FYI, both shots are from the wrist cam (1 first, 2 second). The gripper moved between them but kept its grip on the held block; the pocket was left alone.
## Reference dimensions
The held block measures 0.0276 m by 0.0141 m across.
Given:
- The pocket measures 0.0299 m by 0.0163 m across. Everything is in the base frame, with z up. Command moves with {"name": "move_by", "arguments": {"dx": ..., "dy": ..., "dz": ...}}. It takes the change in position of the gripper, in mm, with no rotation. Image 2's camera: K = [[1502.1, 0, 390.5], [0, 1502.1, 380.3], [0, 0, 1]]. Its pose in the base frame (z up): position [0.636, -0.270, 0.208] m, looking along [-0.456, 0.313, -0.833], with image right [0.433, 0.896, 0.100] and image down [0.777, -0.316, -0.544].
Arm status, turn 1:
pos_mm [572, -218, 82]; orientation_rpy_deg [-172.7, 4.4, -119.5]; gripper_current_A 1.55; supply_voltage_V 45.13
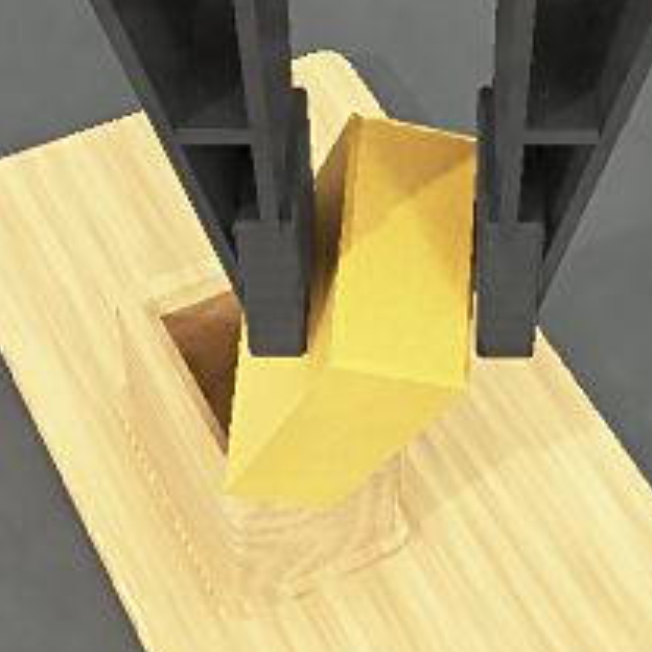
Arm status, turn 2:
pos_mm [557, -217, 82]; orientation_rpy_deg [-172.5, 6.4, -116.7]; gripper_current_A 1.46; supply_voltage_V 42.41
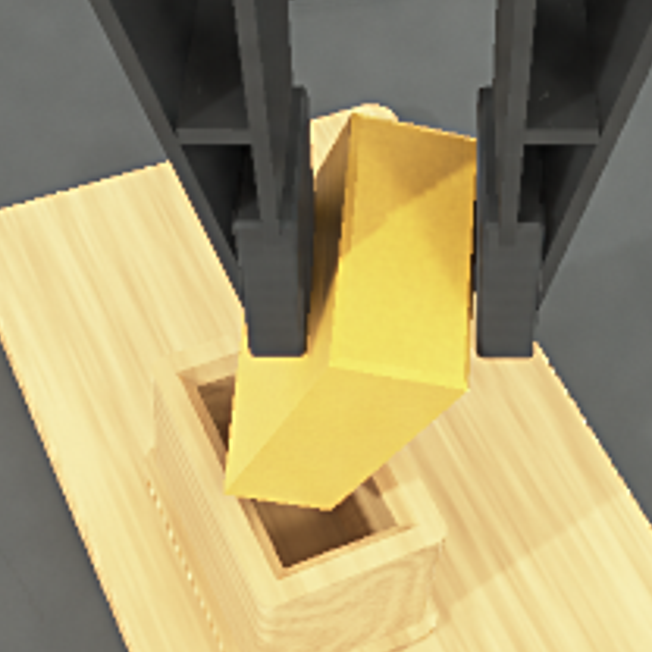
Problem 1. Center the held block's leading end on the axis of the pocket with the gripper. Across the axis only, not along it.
{"name": "move_by", "arguments": {"dx": 4, "dy": 0, "dz": 0}}
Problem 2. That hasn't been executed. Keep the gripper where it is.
{"name": "move_by", "arguments": {"dx": 0, "dy": 0, "dz": 0}}
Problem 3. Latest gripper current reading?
1.46 A
